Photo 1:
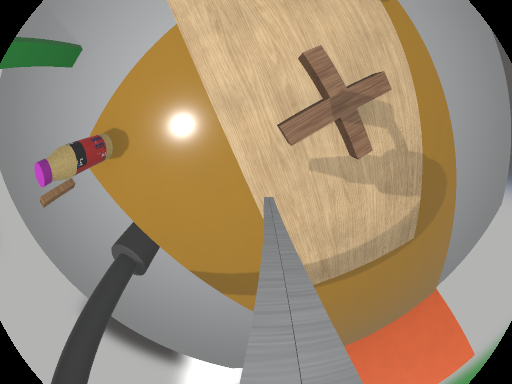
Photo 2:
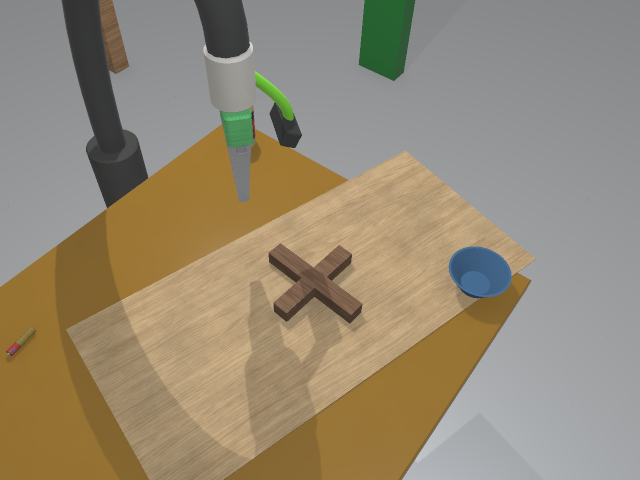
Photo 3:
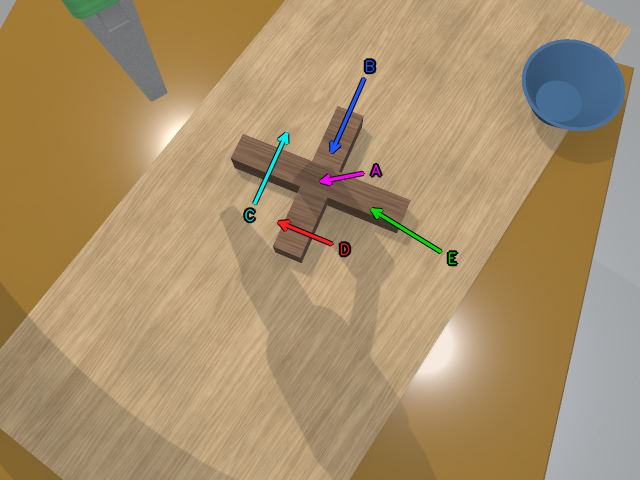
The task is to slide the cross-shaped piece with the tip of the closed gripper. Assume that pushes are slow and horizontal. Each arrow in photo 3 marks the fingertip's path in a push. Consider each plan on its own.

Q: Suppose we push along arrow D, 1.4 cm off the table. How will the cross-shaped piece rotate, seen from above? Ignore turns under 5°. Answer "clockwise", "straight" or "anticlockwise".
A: clockwise

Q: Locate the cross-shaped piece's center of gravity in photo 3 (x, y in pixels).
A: (319, 183)

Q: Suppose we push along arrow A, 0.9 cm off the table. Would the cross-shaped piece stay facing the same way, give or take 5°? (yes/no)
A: yes

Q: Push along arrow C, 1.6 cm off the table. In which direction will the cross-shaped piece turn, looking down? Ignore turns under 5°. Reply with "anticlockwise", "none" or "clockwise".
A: clockwise
